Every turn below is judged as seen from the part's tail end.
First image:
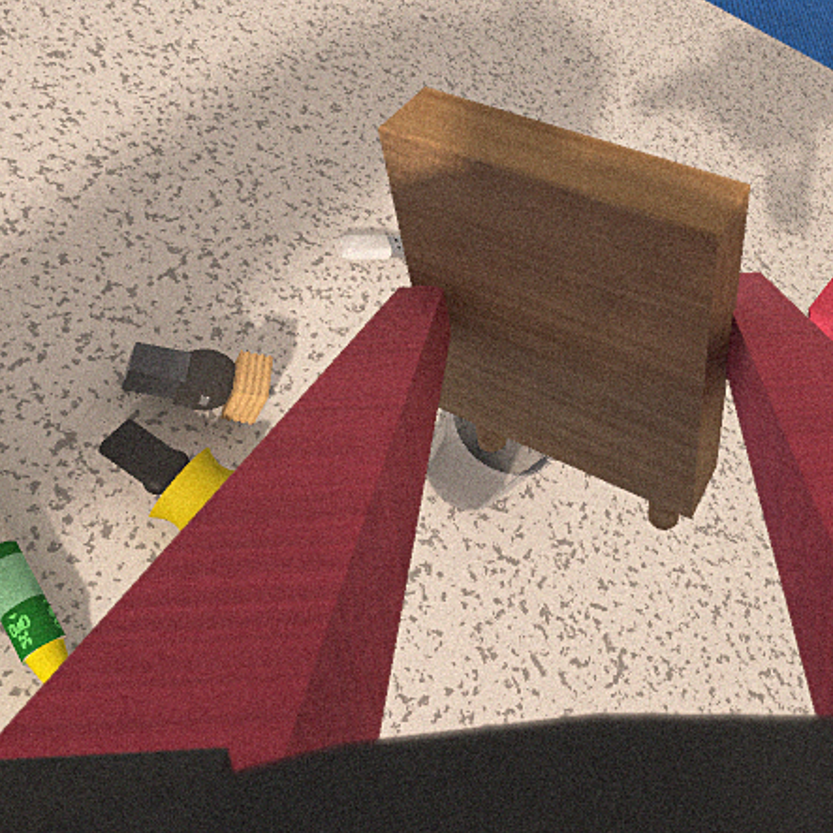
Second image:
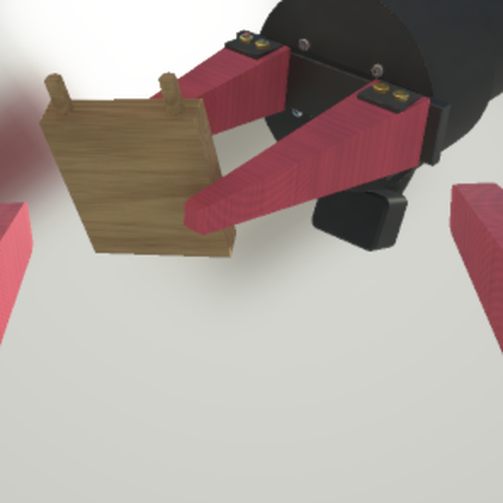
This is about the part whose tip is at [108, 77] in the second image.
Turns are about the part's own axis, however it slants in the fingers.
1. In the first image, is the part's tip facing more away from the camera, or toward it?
away
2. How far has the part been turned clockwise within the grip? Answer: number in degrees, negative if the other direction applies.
30
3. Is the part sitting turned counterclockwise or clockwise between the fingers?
clockwise
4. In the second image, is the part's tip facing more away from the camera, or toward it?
toward
